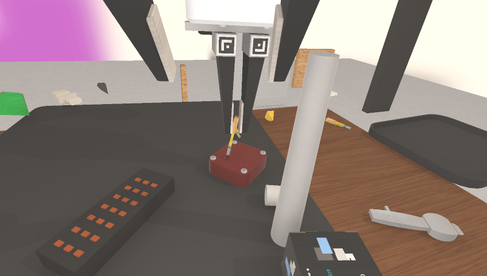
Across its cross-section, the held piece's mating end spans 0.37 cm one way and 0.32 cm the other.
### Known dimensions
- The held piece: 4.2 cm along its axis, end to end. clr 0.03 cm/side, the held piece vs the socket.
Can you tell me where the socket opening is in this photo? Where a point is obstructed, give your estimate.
x=227, y=156
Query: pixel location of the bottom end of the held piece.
x=227, y=154
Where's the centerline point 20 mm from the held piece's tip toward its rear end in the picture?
x=232, y=136
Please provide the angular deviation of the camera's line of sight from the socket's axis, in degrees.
56 degrees
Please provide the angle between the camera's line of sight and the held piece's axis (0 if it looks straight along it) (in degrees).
67 degrees
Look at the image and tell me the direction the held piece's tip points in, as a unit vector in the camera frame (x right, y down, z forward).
[-0.24, 0.92, 0.31]
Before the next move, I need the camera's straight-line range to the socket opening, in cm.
25.2 cm
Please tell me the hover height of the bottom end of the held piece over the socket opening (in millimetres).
3.1 mm
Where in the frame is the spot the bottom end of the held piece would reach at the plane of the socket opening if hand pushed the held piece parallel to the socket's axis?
x=227, y=156
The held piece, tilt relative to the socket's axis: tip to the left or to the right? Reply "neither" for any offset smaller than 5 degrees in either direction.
left
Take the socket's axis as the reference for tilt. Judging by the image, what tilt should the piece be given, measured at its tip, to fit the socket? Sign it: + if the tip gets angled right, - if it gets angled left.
11°
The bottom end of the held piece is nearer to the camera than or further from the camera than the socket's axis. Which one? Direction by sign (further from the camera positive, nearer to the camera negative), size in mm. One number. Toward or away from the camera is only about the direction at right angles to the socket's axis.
0.0
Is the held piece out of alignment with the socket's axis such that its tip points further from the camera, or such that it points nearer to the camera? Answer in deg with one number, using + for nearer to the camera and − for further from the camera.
10
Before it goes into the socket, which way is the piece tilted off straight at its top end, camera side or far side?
Far side
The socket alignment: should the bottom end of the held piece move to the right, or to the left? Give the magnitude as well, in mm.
0.0 mm
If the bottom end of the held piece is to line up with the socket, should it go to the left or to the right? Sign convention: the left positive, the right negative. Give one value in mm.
0.0
